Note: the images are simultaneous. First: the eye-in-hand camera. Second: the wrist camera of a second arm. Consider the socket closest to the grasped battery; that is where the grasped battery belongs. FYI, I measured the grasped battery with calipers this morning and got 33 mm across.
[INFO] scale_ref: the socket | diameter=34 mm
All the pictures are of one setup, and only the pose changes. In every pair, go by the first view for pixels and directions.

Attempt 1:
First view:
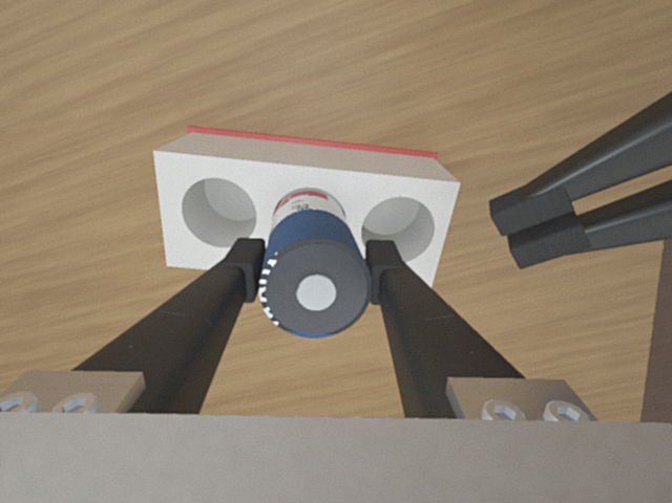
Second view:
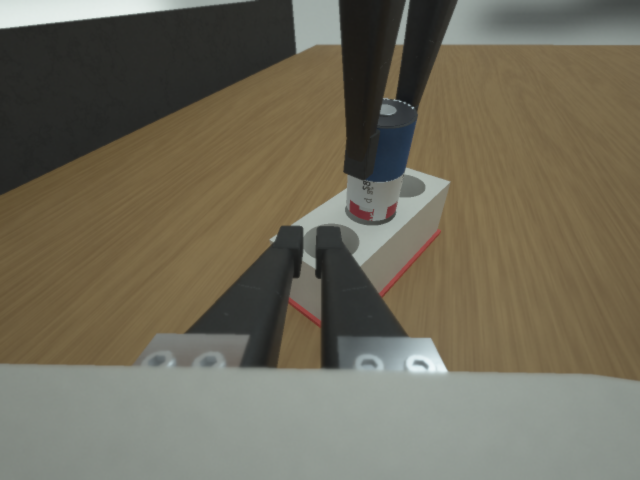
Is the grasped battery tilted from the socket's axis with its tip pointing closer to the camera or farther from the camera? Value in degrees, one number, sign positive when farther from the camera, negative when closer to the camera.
6

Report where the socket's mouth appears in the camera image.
[309, 223]

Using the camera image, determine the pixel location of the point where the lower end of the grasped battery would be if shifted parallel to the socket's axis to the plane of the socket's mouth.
[309, 222]

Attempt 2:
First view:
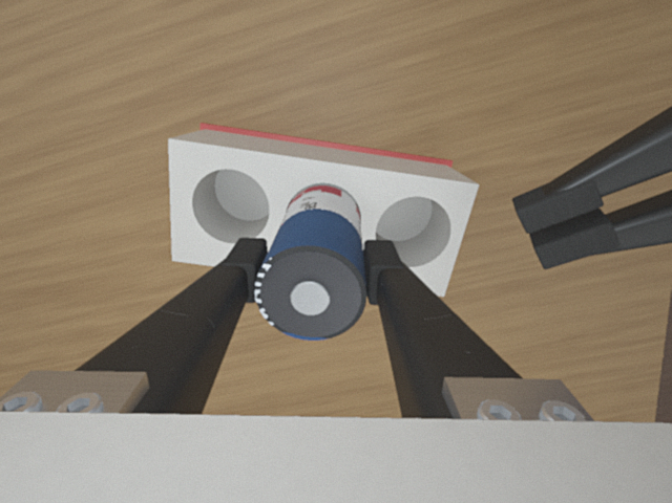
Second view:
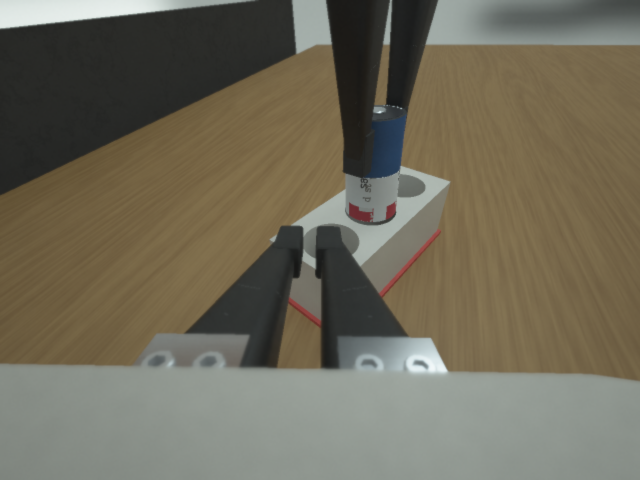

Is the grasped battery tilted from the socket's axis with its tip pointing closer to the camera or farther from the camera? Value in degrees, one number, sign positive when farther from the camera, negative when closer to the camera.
-3

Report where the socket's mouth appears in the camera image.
[323, 220]

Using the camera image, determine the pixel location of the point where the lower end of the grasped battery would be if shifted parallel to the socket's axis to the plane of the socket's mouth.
[323, 220]
